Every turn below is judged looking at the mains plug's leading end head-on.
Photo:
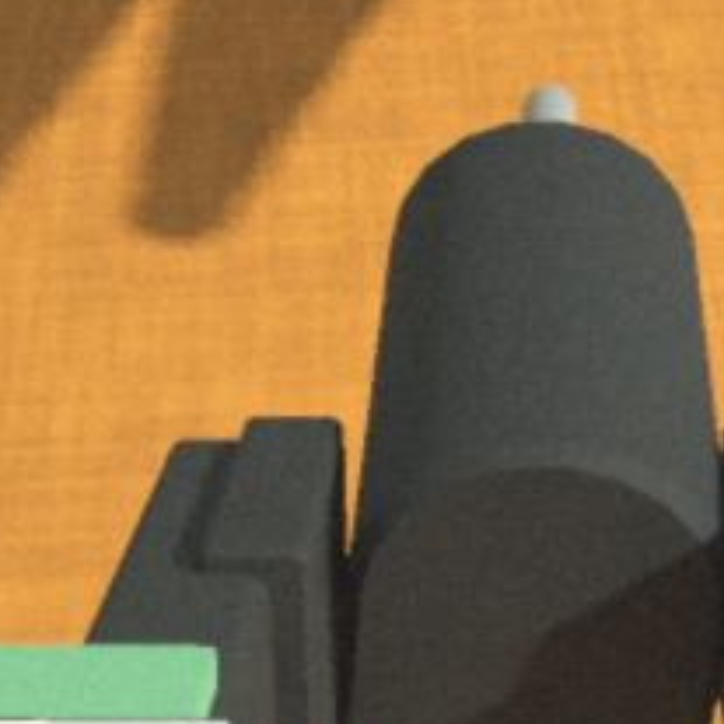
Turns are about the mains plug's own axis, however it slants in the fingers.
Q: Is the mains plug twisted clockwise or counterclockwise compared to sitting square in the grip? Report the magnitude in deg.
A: 6 degrees counterclockwise
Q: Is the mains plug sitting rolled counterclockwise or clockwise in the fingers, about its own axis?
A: counterclockwise
